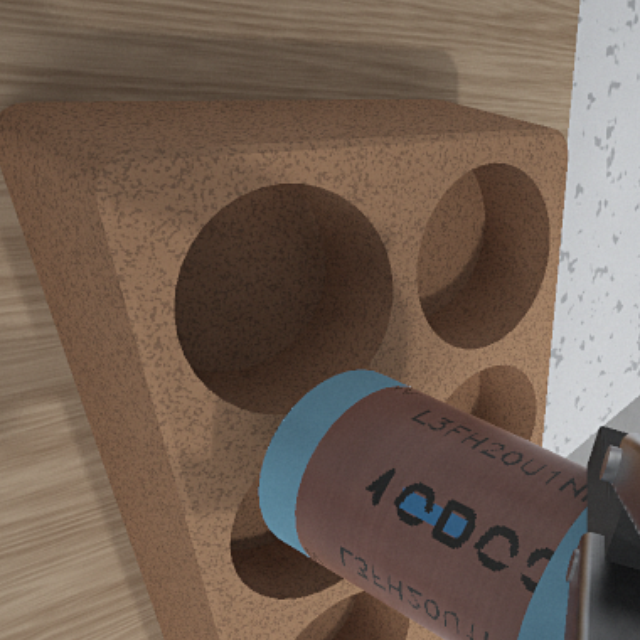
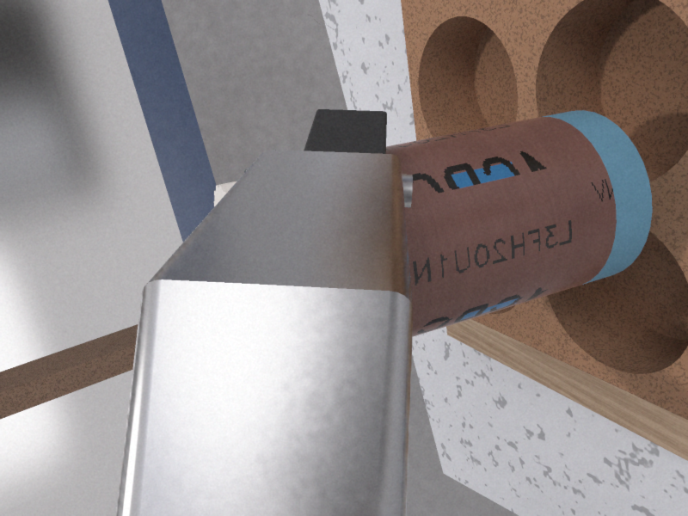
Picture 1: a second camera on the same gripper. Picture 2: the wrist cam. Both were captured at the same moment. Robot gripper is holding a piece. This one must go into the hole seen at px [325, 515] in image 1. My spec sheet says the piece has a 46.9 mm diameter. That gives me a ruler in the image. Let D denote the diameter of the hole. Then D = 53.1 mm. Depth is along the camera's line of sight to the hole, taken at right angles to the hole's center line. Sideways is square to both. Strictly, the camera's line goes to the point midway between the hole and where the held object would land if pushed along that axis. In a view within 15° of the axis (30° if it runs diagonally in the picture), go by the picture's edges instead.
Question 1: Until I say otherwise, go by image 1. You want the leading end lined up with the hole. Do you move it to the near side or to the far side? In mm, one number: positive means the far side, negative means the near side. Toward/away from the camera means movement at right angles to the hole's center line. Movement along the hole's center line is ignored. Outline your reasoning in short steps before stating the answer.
Image 1: leading end at (335, 456), hole at (325, 515)
Image 2: leading end at (588, 194), hole at (609, 94)
Let g be the gap along the axis, d the offset away from image 1's camera, and s the offset downward in image 1
s ≈ -13.6 mm
In image 1 it looks -7.5 mm out along the axis: 0.73 g + 0.69 d + 0.03 s = -7.5
In image 2 it looks 25.2 mm across the axis (down is positive): -0.93 d - 0.38 s = 25.2
Solving: g = 10.6 mm, d = -21.5 mm
Answer: +21.5
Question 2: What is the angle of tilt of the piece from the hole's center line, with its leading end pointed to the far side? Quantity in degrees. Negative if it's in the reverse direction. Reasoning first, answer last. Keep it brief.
Leading end at (335, 456)
50 mm back along its center line: (499, 543)
If it were straight, that would be at (477, 554)
The difference has a component of 13.4 px to the far side
At about 2.41 px/mm, that's 13.4 / 2.41 = 5.6 mm
Its back end leans asin(5.6 / 50) = 6° that way, so its leading end points to the near side
Answer: -6
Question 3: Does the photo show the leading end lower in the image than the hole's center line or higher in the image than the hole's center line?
Higher
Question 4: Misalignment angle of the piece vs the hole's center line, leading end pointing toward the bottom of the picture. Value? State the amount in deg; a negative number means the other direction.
+6
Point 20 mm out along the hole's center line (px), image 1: (370, 550)
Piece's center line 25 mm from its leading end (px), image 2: (514, 212)
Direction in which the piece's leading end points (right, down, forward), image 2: [0.92, -0.23, 0.31]
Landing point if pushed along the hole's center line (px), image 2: (613, 184)
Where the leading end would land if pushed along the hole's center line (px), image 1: (310, 439)
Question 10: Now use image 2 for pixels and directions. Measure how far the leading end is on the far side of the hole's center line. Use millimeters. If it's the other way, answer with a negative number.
+7.1
